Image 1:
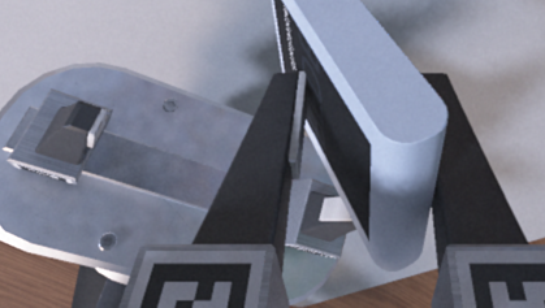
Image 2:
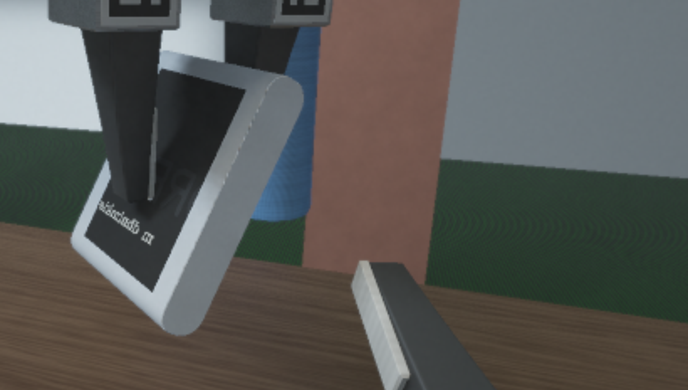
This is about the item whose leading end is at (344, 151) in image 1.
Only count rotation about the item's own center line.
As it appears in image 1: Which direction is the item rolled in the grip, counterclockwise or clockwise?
counterclockwise

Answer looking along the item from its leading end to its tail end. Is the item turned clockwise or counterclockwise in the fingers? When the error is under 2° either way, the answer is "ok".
clockwise
